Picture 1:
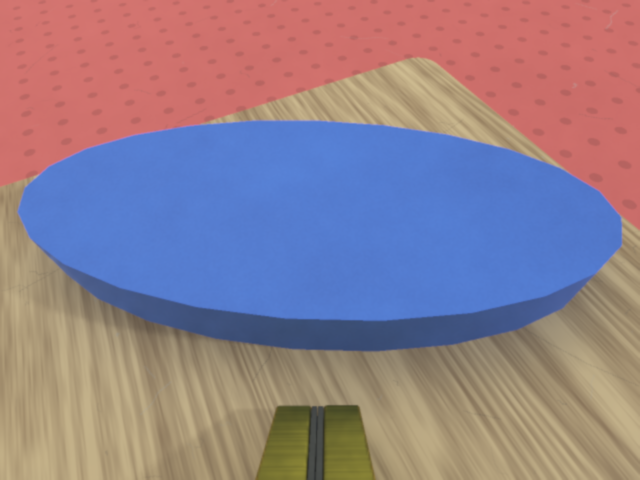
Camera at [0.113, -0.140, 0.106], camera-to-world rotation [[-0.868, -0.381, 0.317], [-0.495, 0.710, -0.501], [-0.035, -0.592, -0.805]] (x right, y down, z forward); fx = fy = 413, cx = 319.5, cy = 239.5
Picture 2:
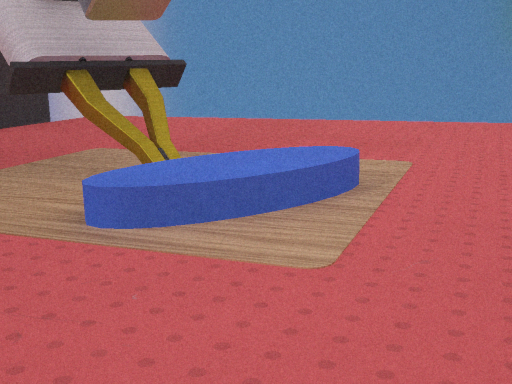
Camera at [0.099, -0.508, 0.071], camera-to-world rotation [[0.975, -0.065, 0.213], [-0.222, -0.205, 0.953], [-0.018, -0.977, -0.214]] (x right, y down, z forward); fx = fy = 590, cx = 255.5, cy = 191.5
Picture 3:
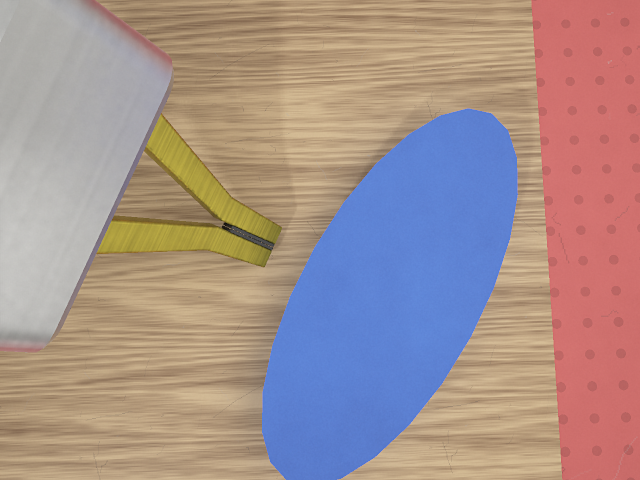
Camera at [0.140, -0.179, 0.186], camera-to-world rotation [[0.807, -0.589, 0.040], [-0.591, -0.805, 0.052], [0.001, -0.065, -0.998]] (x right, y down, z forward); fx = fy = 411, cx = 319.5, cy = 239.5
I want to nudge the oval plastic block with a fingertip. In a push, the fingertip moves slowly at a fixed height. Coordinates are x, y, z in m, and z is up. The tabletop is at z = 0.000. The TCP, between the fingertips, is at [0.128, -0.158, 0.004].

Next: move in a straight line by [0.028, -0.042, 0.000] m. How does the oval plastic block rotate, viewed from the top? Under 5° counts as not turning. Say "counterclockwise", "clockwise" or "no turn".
no turn
